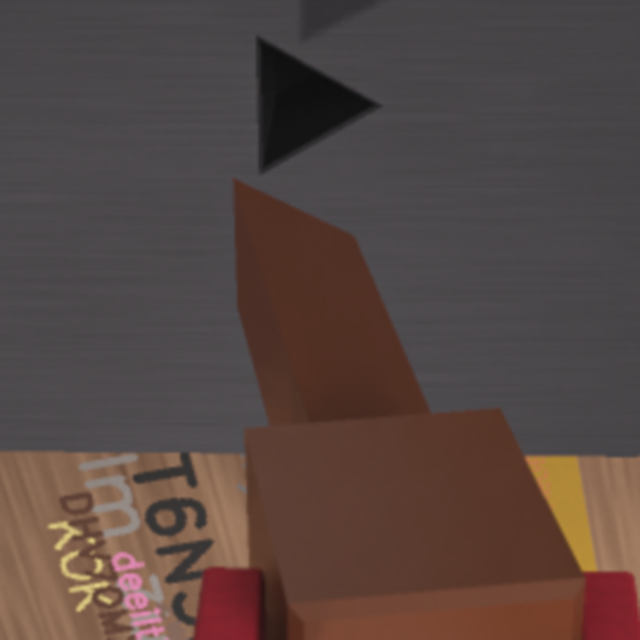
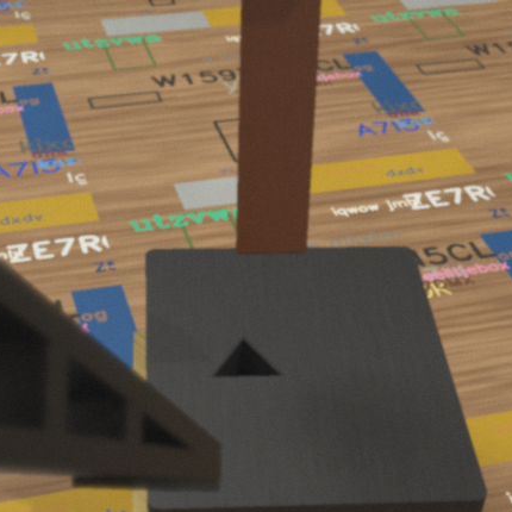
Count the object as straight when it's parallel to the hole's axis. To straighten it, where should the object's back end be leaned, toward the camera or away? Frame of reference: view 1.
It should be leaned away from the camera.

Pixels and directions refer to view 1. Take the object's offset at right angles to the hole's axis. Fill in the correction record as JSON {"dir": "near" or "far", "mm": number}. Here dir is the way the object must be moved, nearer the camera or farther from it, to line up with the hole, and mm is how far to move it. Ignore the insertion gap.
{"dir": "near", "mm": 4.1}

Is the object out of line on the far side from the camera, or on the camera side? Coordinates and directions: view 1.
On the far side from the camera, 4.1 mm.

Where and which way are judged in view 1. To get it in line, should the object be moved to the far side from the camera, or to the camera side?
To the camera side, 4.1 mm.

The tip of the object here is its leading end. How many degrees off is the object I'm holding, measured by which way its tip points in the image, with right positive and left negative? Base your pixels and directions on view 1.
-11°

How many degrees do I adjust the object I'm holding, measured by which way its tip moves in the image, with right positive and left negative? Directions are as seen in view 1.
11°
